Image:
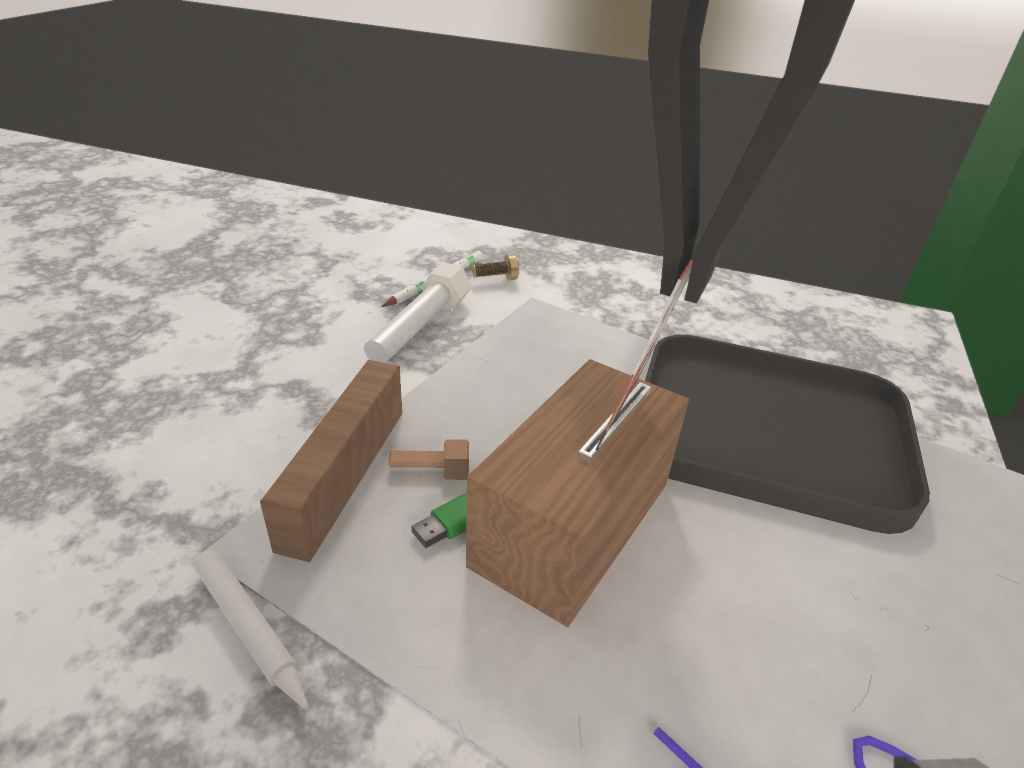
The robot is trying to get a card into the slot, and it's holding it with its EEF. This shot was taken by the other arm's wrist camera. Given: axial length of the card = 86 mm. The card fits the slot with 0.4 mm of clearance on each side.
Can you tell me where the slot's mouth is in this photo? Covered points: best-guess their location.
[617, 416]
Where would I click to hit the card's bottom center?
[617, 412]
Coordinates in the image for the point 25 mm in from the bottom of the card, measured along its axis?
[638, 371]
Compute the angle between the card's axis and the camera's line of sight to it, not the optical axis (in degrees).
49
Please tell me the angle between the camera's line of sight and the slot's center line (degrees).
51
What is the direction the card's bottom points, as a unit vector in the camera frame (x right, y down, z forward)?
[-0.23, 0.69, 0.68]
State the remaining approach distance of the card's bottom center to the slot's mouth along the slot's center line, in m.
0.0023 m
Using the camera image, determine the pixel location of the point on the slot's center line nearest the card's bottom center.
[617, 412]
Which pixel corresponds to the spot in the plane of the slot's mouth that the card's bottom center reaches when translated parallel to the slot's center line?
[617, 416]
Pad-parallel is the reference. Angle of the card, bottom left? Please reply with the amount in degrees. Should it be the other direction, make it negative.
12
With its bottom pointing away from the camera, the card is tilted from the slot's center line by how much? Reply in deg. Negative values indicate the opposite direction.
4
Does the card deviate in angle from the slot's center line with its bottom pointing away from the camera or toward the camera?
away
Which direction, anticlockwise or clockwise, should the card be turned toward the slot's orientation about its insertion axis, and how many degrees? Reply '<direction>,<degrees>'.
clockwise,8
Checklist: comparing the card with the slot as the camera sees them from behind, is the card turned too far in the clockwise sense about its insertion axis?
No
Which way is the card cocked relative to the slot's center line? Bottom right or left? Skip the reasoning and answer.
left
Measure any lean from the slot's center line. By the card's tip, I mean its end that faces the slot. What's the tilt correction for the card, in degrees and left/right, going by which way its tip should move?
12° right
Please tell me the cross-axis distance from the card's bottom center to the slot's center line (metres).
0.0000
